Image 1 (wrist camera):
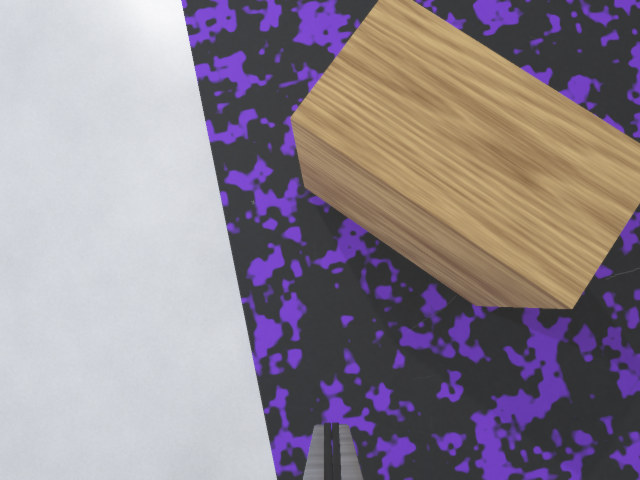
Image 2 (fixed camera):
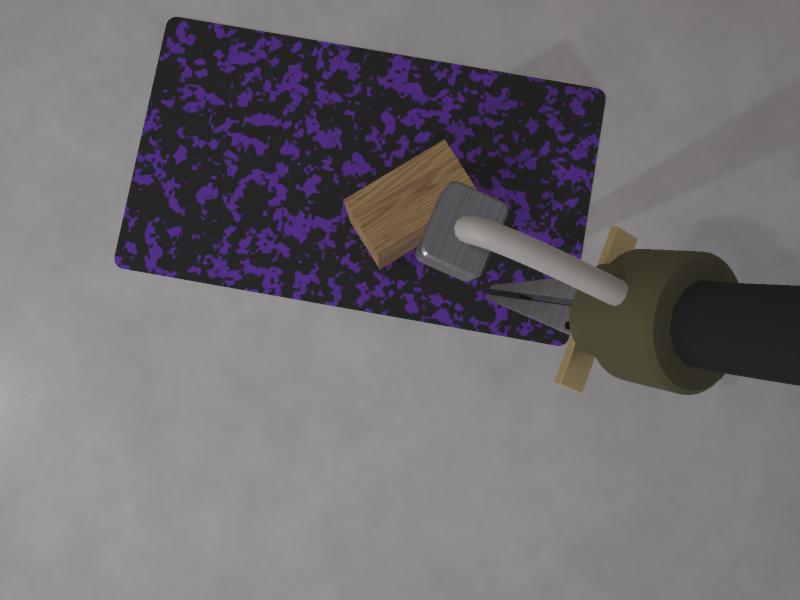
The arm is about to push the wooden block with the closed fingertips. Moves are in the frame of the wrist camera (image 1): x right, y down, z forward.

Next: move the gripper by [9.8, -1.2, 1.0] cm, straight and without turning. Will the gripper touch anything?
No.
